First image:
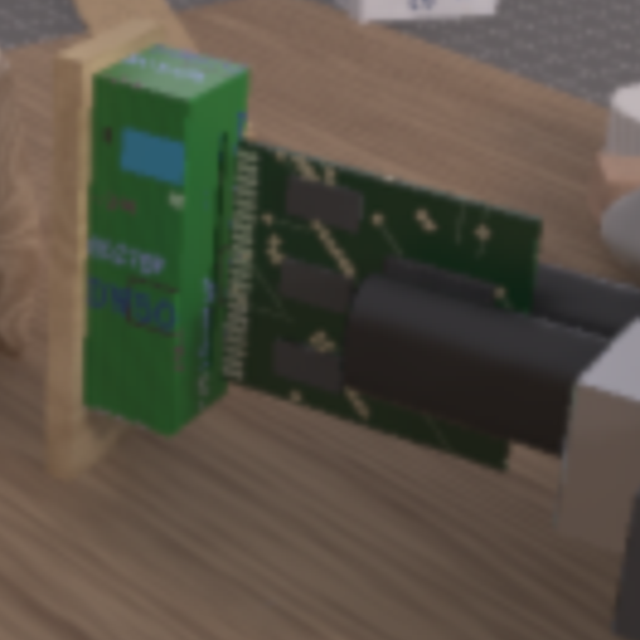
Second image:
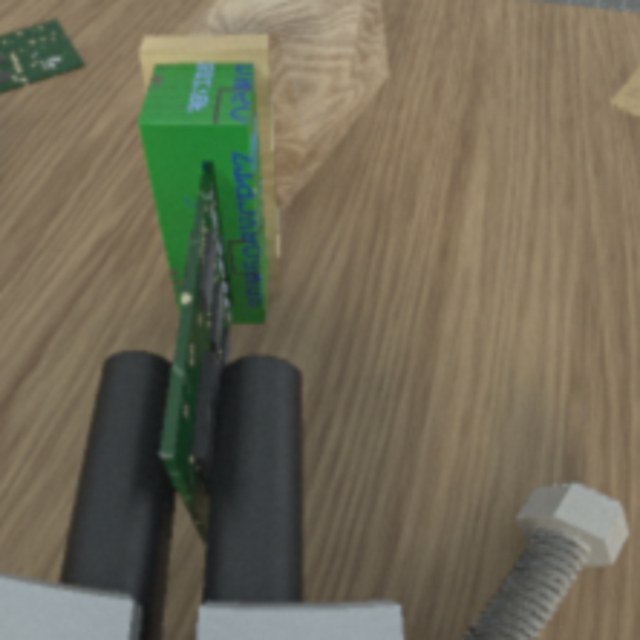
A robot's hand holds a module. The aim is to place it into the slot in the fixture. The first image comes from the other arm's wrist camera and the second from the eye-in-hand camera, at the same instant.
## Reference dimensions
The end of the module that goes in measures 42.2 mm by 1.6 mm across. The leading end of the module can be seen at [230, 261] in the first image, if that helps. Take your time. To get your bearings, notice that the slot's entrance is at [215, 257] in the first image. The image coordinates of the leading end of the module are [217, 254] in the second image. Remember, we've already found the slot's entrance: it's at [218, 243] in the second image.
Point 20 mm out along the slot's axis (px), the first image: [325, 290]
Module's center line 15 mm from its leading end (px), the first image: [313, 286]
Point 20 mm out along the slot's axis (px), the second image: [209, 328]
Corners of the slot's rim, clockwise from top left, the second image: [201, 161], [213, 161], [233, 307], [223, 307]
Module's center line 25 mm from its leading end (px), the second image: [205, 366]
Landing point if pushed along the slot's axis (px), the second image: [218, 243]
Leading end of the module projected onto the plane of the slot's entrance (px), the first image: [215, 257]
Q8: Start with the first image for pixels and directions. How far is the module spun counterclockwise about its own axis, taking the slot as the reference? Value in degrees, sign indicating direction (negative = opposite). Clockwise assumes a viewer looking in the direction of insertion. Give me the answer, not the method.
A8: 0
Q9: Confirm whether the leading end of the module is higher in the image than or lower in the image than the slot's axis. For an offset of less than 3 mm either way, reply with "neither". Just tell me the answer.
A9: neither
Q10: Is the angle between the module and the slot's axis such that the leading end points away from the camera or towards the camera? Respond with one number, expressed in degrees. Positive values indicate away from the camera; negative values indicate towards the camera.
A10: 0
